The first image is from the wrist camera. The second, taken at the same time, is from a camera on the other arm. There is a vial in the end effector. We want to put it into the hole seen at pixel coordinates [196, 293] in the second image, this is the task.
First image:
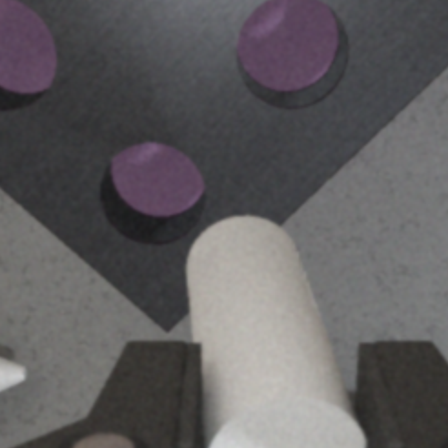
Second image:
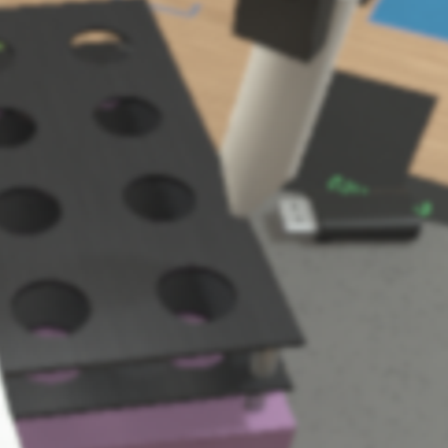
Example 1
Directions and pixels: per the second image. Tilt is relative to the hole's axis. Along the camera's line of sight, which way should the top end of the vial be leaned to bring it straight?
Toward the camera
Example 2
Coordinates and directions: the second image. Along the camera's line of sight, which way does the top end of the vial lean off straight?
Away from the camera
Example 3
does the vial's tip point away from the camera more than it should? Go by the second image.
no
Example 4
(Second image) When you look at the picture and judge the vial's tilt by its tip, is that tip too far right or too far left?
The tip is too far left.
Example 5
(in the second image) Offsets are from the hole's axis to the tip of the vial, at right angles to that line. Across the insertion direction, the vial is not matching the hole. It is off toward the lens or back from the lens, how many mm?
Back from the lens, 12.3 mm.
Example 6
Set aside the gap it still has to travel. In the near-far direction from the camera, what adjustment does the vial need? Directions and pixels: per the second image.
Move it nearer the camera.
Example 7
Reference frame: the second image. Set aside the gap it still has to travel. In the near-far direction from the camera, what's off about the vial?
It's too far from the camera.
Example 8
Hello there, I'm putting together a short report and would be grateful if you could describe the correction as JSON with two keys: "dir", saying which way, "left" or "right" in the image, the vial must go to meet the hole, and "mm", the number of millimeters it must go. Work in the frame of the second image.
{"dir": "left", "mm": 6.0}
